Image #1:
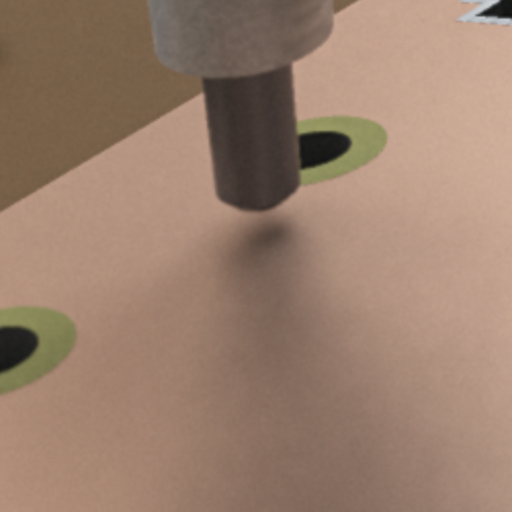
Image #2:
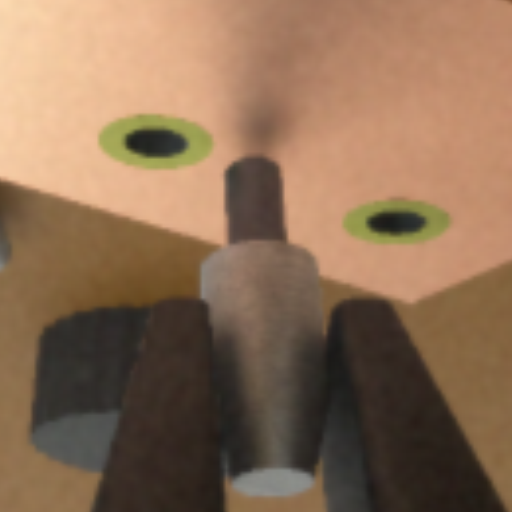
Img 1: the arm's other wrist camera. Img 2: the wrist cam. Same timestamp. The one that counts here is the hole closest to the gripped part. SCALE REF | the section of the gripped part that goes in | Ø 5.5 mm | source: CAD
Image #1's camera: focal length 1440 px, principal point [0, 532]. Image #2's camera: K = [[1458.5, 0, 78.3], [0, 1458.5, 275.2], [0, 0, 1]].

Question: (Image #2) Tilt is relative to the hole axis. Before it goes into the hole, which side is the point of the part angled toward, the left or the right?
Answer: It's angled toward the left.
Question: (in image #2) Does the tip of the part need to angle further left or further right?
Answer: Further right
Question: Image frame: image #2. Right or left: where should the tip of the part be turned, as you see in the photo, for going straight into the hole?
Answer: right
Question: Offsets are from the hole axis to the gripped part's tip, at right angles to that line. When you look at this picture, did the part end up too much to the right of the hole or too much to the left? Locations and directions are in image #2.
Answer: right
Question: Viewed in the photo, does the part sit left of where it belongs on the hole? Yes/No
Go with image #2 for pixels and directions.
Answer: No
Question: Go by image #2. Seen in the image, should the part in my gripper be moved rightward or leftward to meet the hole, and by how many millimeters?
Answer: Leftward, 9.1 mm
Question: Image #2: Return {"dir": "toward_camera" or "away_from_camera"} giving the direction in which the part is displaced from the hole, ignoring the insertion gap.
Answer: {"dir": "away_from_camera"}
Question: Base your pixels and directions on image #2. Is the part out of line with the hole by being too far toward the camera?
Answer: No
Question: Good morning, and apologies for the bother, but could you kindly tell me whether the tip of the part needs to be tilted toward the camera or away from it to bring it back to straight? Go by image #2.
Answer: Toward
